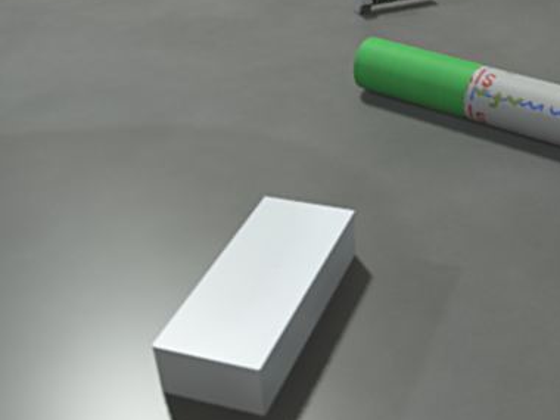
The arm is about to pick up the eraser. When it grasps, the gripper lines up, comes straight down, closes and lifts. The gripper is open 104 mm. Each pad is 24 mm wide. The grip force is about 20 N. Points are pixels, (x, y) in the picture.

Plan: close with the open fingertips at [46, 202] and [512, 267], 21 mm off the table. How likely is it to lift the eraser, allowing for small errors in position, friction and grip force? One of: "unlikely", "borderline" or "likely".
unlikely
